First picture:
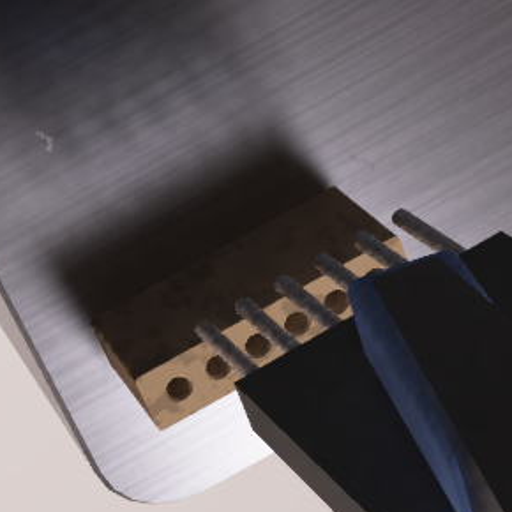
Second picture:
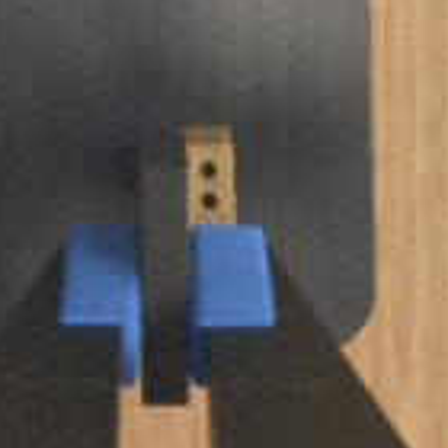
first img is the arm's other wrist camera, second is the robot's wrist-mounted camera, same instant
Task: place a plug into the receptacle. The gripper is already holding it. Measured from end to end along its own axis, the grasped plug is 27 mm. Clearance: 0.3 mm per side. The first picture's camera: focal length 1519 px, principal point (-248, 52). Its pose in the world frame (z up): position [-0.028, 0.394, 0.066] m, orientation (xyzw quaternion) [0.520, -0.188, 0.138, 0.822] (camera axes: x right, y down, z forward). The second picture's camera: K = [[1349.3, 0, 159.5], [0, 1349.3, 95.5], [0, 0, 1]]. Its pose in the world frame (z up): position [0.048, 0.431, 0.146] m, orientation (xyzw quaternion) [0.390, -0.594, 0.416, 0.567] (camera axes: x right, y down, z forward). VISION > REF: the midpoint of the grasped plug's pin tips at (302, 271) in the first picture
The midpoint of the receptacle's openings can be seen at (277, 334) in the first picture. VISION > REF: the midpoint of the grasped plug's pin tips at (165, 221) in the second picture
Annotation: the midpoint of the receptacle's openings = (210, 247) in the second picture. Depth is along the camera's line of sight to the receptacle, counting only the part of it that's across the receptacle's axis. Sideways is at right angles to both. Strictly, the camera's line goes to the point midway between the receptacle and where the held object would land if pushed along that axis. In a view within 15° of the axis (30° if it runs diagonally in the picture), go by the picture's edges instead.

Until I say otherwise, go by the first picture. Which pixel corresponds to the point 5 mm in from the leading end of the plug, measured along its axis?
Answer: (340, 302)
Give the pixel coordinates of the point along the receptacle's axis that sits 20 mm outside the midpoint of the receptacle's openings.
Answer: (428, 491)
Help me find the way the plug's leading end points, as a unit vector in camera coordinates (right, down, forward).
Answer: [-0.23, -0.31, 0.92]
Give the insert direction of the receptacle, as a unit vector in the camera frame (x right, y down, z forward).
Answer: [-0.18, -0.35, 0.92]
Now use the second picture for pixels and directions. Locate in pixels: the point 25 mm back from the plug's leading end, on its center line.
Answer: (164, 281)
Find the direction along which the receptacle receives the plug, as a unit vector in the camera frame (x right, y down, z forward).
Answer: [0.00, -0.19, 0.98]
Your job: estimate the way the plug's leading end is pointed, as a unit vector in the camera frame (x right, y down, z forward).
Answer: [0.01, -0.13, 0.99]
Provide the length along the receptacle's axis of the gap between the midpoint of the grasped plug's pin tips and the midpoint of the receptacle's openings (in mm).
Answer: 0.8 mm
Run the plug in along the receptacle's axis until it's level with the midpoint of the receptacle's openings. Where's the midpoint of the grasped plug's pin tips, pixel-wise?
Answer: (165, 219)
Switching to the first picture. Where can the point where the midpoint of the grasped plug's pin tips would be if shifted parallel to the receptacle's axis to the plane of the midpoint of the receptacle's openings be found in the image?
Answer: (296, 267)
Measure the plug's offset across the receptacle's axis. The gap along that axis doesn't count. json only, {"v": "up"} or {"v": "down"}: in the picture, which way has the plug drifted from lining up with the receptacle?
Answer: {"v": "up"}
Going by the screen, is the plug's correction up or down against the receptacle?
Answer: The correction is down on the screen.
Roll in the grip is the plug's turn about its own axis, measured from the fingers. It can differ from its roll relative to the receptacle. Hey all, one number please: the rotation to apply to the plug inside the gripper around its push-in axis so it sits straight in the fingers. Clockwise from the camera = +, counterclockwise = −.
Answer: 1.5°
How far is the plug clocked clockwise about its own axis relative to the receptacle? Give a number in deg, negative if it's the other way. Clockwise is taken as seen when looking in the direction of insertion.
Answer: 2.3
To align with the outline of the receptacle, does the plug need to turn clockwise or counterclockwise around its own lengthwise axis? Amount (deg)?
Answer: counterclockwise, 2.3°
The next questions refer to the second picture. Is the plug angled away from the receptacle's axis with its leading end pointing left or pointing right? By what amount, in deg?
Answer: right, 0.1°
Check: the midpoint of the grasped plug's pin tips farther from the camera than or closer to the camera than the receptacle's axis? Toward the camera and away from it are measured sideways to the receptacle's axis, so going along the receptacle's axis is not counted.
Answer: closer
